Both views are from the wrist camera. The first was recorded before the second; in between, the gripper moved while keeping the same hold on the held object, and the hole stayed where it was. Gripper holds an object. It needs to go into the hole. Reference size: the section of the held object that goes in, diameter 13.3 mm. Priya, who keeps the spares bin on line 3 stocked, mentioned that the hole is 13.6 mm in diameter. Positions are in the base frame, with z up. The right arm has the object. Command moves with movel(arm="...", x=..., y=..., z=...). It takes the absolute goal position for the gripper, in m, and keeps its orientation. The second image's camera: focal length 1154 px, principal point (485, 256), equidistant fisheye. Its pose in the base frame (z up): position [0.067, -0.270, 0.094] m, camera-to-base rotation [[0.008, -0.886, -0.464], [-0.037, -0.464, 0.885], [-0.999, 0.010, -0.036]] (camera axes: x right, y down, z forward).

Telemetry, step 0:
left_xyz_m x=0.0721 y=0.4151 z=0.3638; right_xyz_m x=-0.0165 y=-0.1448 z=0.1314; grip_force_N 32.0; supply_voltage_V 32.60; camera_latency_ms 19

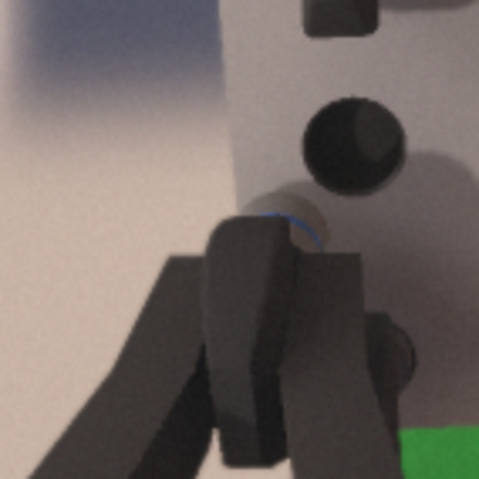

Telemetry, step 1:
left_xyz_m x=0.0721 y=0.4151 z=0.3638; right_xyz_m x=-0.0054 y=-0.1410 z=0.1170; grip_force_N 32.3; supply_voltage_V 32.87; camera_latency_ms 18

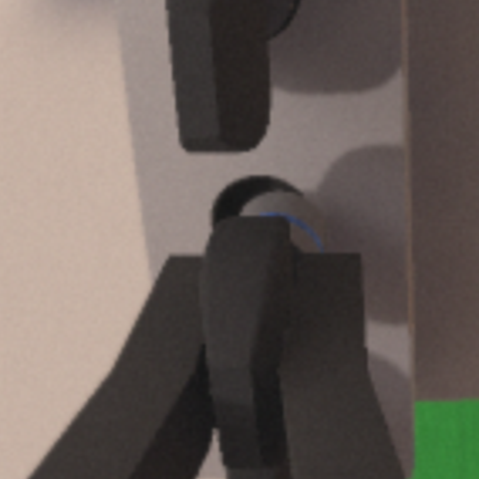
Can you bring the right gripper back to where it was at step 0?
movel(arm="right", x=-0.0165, y=-0.1448, z=0.1314)
